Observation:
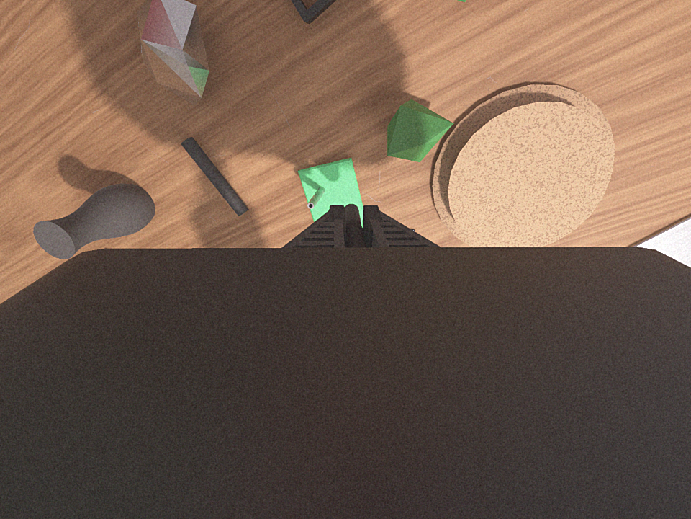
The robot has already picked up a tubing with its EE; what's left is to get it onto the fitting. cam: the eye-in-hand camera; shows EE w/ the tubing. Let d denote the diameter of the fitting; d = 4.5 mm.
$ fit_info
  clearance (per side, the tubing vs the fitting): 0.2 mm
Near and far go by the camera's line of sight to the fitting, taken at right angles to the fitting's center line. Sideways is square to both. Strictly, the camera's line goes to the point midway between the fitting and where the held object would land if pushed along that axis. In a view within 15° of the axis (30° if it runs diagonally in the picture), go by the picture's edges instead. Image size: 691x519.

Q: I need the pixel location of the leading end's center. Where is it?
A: (351, 210)

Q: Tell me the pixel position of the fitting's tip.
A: (310, 205)

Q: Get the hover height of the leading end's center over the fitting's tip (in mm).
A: 2.5

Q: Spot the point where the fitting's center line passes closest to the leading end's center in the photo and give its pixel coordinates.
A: (309, 207)

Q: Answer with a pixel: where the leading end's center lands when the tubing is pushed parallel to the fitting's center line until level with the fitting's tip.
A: (351, 209)

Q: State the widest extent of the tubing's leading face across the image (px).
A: 16

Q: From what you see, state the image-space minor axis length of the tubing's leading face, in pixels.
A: 15

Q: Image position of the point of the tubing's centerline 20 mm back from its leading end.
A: (352, 226)

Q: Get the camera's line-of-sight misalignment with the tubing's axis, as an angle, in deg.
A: 20.2

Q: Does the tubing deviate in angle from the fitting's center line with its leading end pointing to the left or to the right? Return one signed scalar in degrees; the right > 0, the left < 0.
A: -8.4

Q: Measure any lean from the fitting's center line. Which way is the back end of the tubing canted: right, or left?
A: It's canted right.
